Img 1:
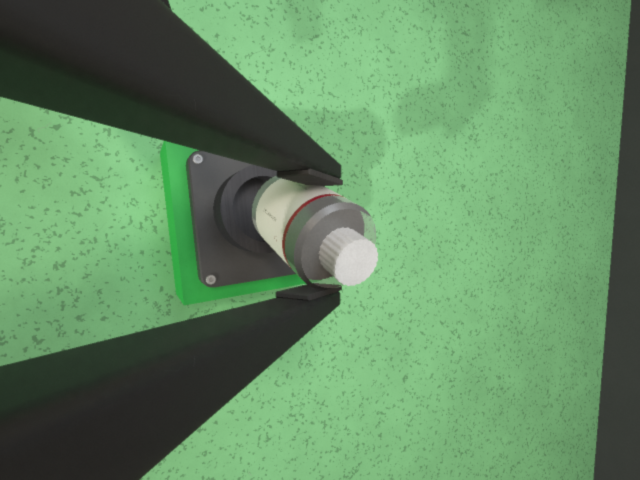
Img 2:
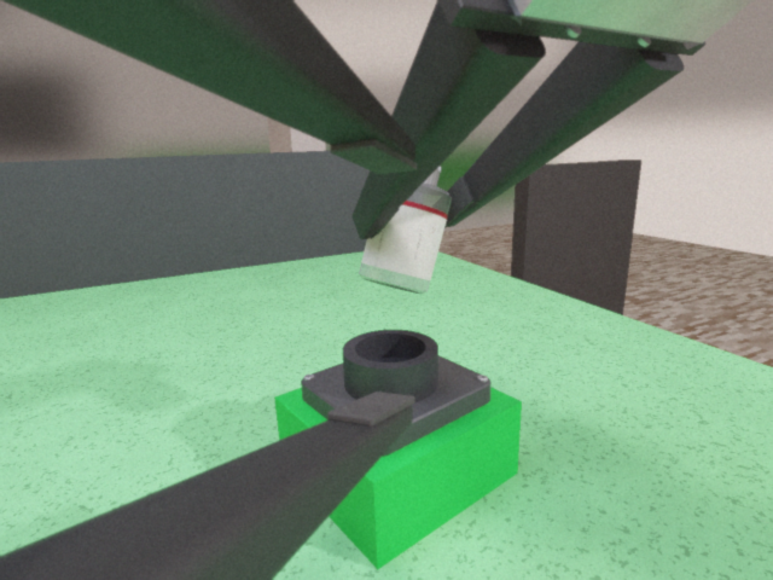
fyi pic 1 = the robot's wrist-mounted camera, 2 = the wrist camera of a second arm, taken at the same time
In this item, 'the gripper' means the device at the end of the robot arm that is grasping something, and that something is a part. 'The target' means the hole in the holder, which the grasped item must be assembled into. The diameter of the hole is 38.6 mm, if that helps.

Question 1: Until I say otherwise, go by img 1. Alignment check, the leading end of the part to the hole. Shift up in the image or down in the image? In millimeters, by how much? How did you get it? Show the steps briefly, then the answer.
Leading end at (286, 208), hole at (265, 208)
Gap along the axis ≈ 34.3 mm
Pushed straight in, it lands at (264, 211)
Its miss has a component of 2.6 px down in the image
Scale that way ≈ 1.72 px/mm
Offset = 2.6 / 1.72 = 1.5 mm
Answer: Up, 1.5 mm
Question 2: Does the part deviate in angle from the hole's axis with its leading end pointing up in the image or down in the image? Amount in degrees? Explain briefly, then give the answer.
Leading end at (286, 208)
50 mm back along its center line: (336, 246)
If it were straight, that would be at (335, 200)
The difference has a component of 46.8 px down in the image
At about 2.6 px/mm, that's 46.8 / 2.6 = 18.0 mm
Its rear end leans asin(18.0 / 50) = 21° that way, so its leading end points up in the image
Answer: Up, 21 degrees
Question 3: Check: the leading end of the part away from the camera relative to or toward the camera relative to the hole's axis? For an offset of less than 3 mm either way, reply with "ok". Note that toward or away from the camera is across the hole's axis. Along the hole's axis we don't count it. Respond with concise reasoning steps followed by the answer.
Img 1: leading end at (286, 208), hole at (265, 208)
Img 2: leading end at (392, 286), hole at (390, 347)
Let g be the gap along the axis, d the offset away from img 1's camera, and s the offset downward in img 1
s ≈ 1.5 mm
In img 1 it looks 10.1 mm out along the axis: 0.33 g + 0.95 d - 0.01 s = 10.1
In img 2 it looks 31.4 mm out along the axis: 0.91 g + 0.29 d + 0.28 s = 31.4
Solving: g = 34.5 mm, d = -1.3 mm
Answer: ok
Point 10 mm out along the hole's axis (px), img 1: (271, 207)
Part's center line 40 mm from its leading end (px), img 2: (411, 211)
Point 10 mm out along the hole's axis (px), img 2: (389, 329)
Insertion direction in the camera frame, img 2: [0.03, 0.96, 0.29]
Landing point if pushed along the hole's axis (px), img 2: (393, 346)
